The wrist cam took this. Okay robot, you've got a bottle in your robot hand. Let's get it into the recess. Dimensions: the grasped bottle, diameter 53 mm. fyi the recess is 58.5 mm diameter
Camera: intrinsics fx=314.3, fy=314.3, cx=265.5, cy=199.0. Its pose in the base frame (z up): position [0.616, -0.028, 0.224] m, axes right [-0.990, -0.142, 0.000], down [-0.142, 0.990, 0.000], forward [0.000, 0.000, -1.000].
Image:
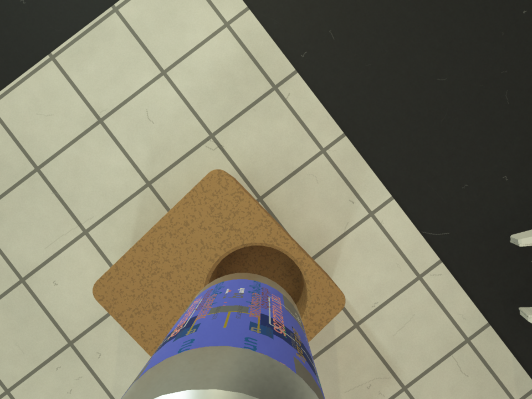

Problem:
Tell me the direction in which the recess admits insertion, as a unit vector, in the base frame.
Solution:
[0.00, 0.00, -1.00]
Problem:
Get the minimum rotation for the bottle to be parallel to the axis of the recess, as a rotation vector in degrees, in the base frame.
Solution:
[0, 0, 0]
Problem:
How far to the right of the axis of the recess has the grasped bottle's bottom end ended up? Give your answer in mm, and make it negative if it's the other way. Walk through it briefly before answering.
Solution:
Leading end at (243, 330), recess at (257, 296)
Gap along the axis ≈ 39.5 mm
Pushed straight in, it lands at (248, 301)
Its miss has a component of 8.0 px to the left
Scale that way ≈ 1.74 px/mm
Offset = 8.0 / 1.74 = 4.6 mm
=> -4.6
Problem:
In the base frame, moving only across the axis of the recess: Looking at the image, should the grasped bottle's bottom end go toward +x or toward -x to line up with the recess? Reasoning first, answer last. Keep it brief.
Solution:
Move to the right ≈ 4.6 mm, along [-1.00, -0.01, 0.00]
Move further from the camera ≈ -3.7 mm, along [-0.01, 1.00, 0.00]
x: 4.6 × -1.0 + -3.7 × -0.01 = -4.6 mm
=> -x
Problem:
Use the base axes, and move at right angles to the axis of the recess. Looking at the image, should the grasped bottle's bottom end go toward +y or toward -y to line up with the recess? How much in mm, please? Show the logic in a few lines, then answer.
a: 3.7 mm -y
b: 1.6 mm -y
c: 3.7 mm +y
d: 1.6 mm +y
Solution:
Move to the right ≈ 4.6 mm, along [-1.00, -0.01, 0.00]
Move further from the camera ≈ -3.7 mm, along [-0.01, 1.00, 0.00]
y: 4.6 × -0.01 + -3.7 × 1.0 = -3.7 mm
=> a
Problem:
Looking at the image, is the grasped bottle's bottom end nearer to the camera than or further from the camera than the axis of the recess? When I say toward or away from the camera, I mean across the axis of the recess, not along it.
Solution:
further
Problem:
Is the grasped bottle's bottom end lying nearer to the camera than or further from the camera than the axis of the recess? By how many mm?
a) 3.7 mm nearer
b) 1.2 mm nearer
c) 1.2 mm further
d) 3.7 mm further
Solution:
d
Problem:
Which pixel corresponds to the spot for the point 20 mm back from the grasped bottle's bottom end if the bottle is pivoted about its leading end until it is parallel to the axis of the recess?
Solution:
(239, 351)
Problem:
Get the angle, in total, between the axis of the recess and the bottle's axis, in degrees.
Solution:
0°
